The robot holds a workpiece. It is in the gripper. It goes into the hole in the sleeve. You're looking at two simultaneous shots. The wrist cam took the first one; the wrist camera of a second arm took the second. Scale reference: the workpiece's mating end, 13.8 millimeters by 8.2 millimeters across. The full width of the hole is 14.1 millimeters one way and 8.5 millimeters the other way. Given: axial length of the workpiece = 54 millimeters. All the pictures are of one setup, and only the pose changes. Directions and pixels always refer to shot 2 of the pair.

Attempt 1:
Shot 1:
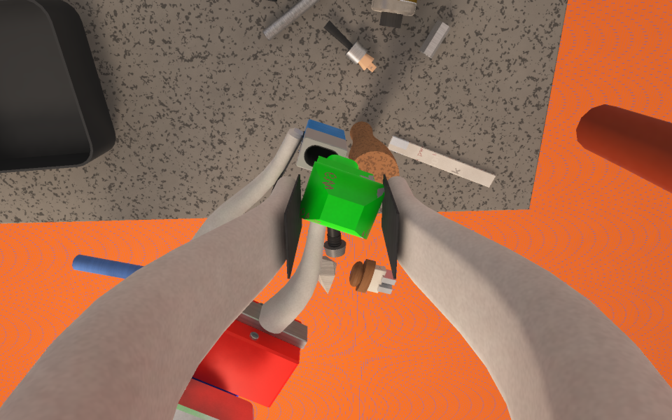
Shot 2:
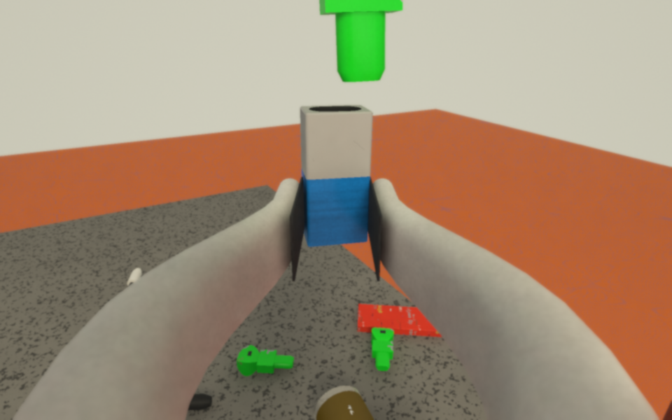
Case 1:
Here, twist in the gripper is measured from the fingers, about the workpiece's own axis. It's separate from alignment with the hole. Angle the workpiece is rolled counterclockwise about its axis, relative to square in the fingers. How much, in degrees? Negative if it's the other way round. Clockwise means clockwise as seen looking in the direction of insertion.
-19

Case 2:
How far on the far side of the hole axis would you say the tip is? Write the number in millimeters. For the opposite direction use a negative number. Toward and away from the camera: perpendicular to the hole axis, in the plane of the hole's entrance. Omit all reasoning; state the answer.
3.5

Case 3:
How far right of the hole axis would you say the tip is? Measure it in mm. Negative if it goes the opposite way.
7.3

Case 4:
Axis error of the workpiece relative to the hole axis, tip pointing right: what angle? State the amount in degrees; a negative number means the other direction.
3

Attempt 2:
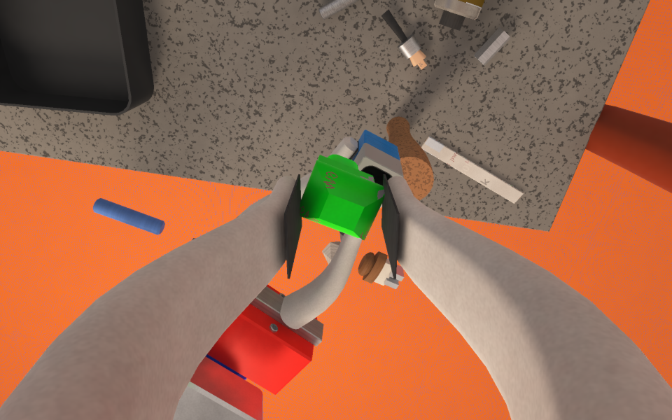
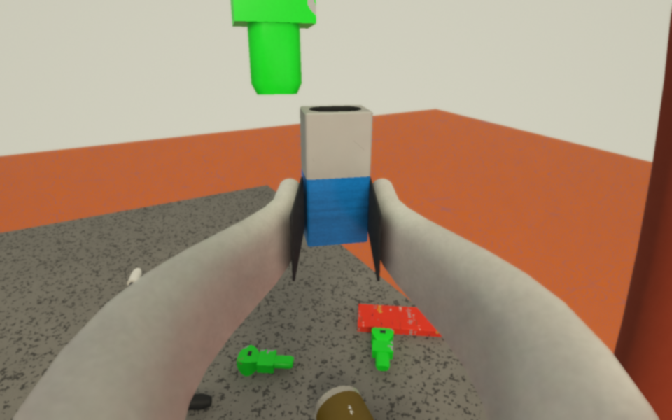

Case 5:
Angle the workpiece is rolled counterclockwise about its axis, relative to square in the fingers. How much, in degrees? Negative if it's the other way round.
-22

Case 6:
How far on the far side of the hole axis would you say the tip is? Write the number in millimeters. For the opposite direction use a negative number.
-2.1

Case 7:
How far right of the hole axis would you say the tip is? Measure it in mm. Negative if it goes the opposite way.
-16.2

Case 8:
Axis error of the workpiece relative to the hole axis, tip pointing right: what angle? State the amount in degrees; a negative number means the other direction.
1
